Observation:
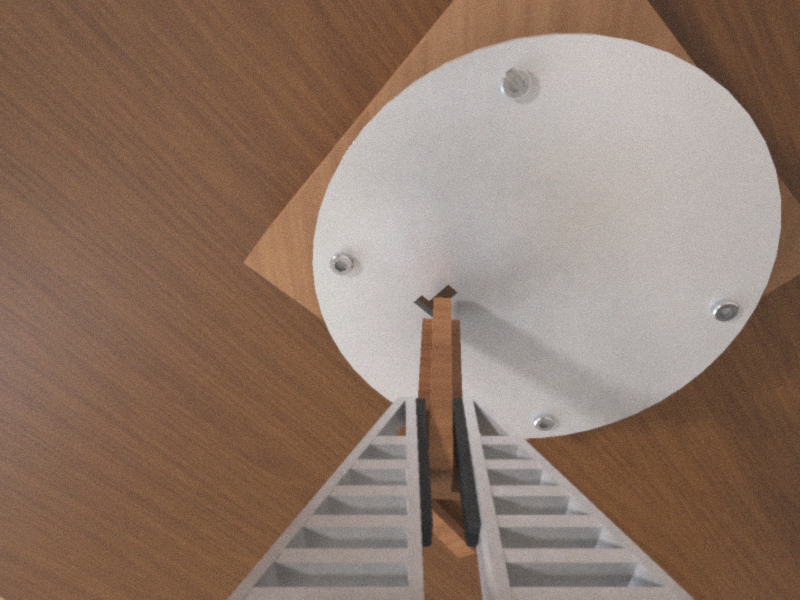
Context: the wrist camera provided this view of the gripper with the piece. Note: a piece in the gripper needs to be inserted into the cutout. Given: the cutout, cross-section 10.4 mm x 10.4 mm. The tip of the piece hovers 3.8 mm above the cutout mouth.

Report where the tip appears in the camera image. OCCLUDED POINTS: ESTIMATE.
(441, 312)
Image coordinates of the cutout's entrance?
(441, 302)
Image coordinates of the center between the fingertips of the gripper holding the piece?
(438, 407)
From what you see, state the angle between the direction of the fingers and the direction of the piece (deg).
8°
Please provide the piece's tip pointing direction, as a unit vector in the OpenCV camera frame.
[0.07, -0.63, 0.78]
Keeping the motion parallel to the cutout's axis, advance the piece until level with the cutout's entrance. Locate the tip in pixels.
(441, 304)
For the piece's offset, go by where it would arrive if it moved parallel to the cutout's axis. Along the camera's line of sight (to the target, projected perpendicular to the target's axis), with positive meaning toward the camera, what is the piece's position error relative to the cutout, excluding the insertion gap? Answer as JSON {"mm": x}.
{"mm": -0.8}
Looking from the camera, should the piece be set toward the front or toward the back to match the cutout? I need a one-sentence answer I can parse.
It should be set toward the front.
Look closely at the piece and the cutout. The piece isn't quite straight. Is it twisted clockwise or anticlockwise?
anticlockwise
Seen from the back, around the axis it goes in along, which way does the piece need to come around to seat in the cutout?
Clockwise
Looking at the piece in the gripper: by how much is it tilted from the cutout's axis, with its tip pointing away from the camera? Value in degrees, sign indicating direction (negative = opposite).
-6
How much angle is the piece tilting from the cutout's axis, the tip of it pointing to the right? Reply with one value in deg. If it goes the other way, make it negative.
1
